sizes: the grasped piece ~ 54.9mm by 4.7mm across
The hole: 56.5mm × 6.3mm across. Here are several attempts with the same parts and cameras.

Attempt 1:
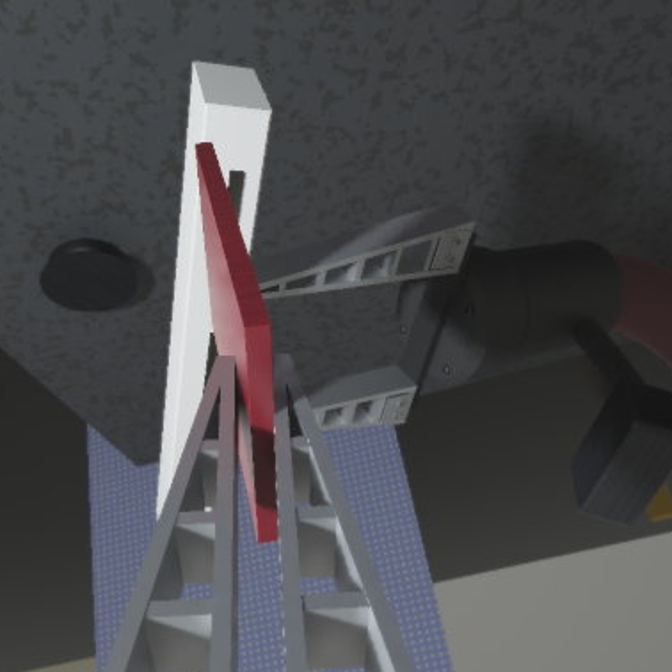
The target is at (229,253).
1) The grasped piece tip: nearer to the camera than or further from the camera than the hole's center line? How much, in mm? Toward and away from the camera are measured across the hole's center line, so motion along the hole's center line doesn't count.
Nearer, 20.4 mm
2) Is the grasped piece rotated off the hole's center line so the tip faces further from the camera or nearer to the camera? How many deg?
Further, 3°
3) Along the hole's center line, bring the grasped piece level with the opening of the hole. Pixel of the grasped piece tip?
(203,199)

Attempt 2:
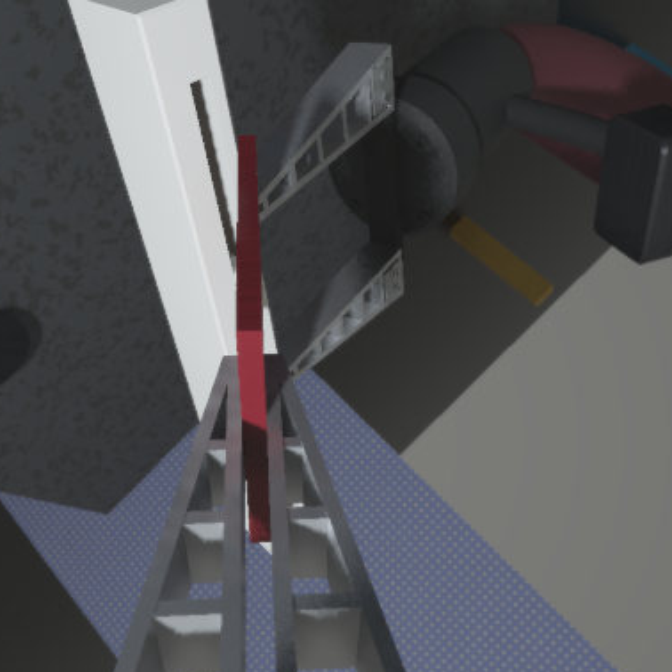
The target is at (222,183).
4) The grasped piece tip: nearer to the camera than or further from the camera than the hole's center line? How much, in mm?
Further, 9.9 mm
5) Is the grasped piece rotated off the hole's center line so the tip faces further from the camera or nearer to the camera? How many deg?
Further, 27°
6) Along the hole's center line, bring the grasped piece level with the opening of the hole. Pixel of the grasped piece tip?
(234,222)

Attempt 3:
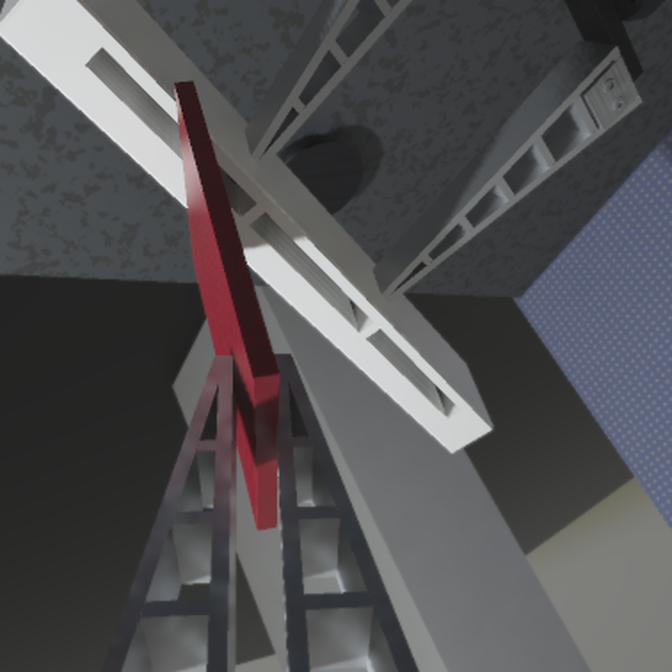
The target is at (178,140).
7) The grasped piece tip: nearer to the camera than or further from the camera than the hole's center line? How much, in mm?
Further, 9.0 mm
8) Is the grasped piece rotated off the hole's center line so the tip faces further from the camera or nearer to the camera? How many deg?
Nearer, 8°
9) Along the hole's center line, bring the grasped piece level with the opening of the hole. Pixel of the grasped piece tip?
(192,171)

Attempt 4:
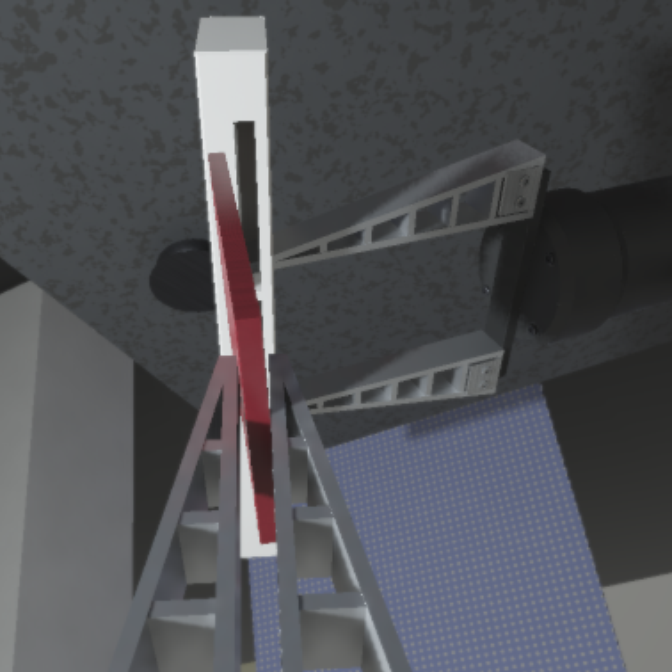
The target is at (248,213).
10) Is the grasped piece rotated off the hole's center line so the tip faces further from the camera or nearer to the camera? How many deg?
Further, 4°
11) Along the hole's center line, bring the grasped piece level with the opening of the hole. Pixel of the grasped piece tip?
(228,213)

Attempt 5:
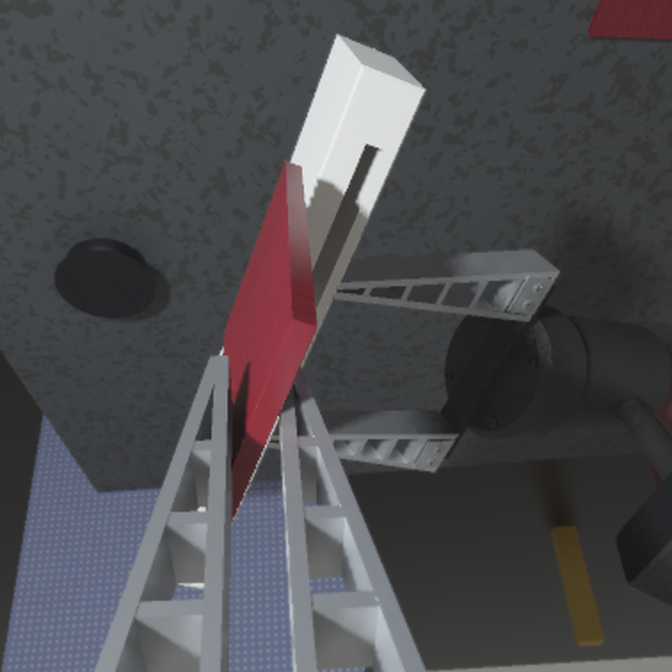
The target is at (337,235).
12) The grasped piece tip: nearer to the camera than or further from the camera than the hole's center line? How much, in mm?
Nearer, 7.8 mm
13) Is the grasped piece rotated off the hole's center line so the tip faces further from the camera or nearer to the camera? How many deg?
Further, 4°
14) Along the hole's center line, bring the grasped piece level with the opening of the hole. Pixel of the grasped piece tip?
(257,237)

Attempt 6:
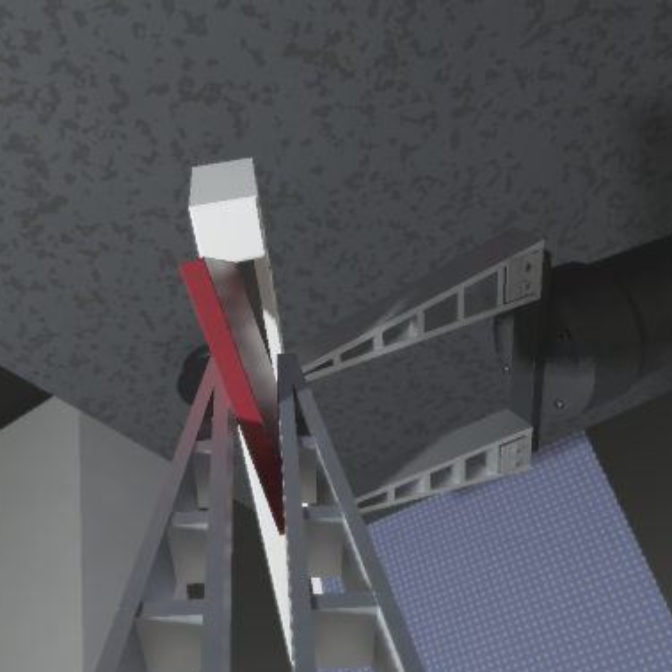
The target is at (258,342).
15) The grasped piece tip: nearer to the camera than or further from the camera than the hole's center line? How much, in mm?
Nearer, 3.4 mm
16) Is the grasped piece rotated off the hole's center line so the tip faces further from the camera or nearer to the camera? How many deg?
Further, 23°
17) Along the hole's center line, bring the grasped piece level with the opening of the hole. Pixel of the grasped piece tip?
(256,333)

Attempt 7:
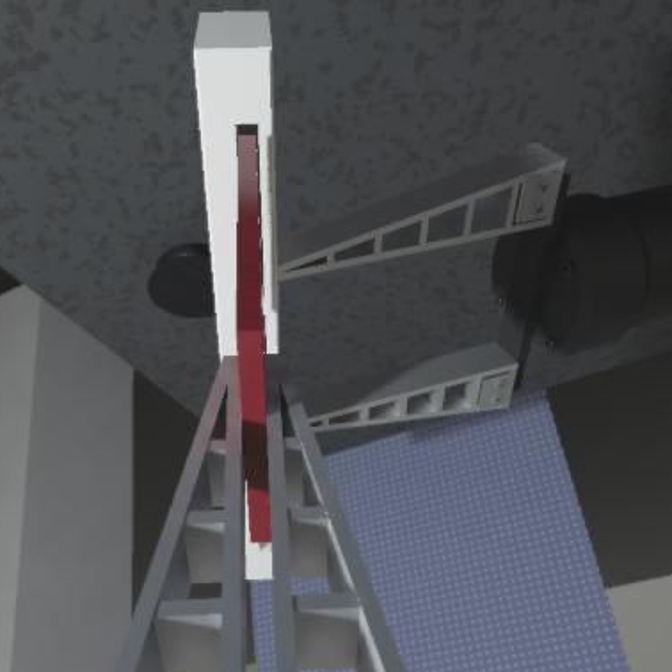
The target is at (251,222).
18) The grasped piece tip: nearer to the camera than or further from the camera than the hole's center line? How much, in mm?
0.0 mm
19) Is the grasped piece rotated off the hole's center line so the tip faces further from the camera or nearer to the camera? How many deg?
0°
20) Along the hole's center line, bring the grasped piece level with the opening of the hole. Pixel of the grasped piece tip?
(251,222)

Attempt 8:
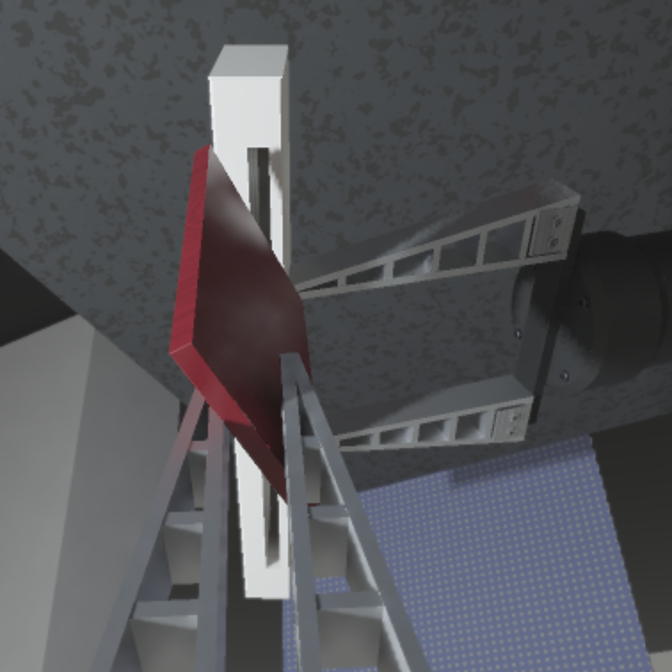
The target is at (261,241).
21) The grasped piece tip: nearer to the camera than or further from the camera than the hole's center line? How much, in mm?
Nearer, 7.7 mm
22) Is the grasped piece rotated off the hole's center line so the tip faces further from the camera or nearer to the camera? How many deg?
Nearer, 2°
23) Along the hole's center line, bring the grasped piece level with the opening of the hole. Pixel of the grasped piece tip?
(255,216)
